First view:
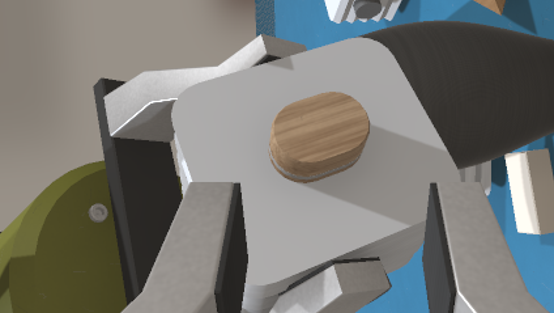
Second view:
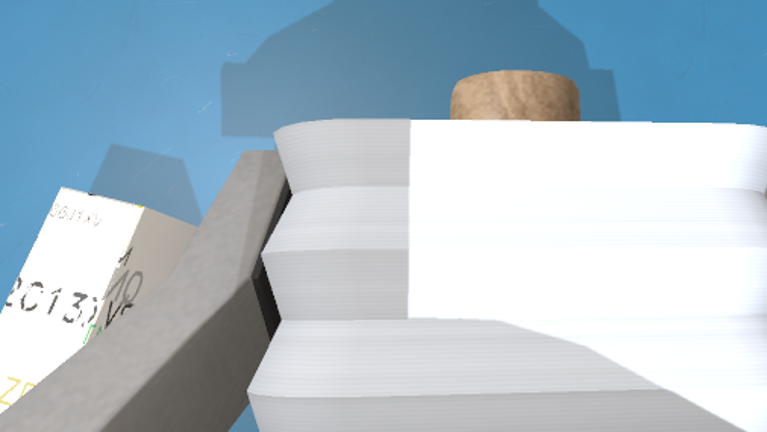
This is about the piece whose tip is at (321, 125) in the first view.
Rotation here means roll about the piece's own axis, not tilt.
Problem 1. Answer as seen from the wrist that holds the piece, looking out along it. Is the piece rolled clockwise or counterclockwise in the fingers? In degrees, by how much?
6.2° clockwise

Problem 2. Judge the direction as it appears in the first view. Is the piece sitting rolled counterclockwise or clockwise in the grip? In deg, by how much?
6.2° counterclockwise

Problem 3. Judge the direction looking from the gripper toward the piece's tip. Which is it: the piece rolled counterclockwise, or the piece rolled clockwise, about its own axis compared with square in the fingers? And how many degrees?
6.2° clockwise
